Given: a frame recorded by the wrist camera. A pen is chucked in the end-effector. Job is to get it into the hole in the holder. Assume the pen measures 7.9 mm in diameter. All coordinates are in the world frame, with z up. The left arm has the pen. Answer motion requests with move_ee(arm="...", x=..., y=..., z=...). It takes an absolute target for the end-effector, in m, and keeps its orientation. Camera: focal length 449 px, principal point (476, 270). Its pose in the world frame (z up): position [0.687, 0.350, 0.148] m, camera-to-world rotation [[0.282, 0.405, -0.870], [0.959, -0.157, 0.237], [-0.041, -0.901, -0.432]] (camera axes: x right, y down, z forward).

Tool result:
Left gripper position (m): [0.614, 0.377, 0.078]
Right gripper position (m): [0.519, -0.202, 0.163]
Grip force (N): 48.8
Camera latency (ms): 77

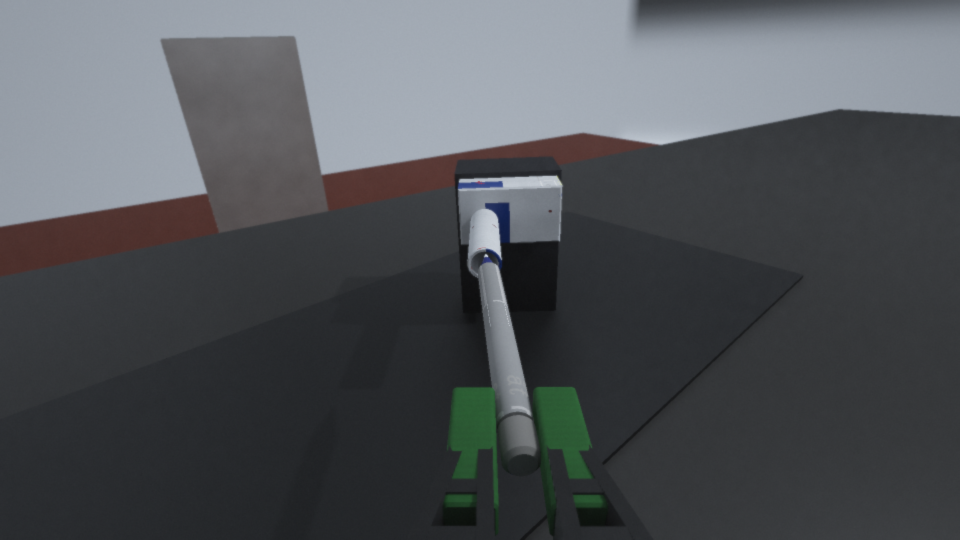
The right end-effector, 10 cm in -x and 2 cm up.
move_ee(arm="right", x=0.419, y=-0.202, z=0.183)
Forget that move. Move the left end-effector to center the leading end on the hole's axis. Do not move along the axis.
move_ee(arm="left", x=0.614, y=0.376, z=0.069)
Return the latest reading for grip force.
48.8 N
